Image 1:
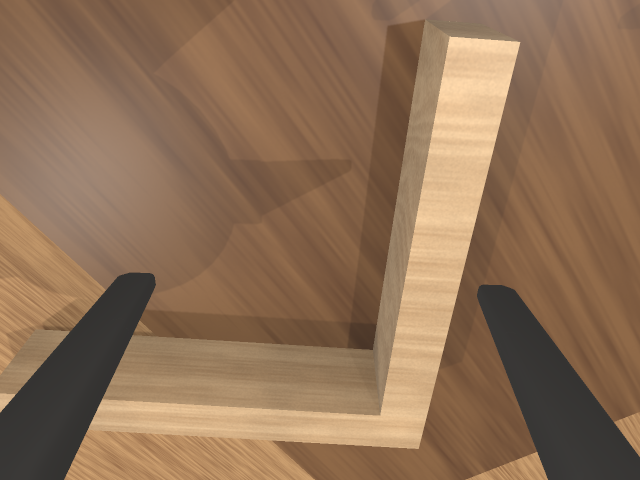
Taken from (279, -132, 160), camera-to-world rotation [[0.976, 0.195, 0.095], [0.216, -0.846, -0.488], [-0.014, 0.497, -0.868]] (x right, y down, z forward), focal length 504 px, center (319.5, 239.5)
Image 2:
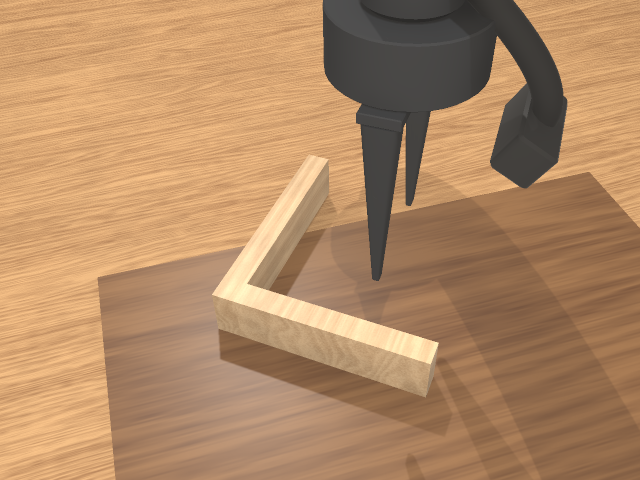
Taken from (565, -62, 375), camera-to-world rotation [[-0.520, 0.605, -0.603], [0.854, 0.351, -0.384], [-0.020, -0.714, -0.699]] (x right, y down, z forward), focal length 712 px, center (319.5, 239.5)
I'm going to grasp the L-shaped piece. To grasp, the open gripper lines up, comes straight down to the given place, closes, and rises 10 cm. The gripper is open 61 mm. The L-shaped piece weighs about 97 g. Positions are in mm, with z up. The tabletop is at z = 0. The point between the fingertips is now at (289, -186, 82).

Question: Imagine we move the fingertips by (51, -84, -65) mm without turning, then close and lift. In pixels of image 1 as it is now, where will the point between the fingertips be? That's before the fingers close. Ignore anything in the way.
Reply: (401, 386)

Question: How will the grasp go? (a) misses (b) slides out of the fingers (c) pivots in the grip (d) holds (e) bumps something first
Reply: e
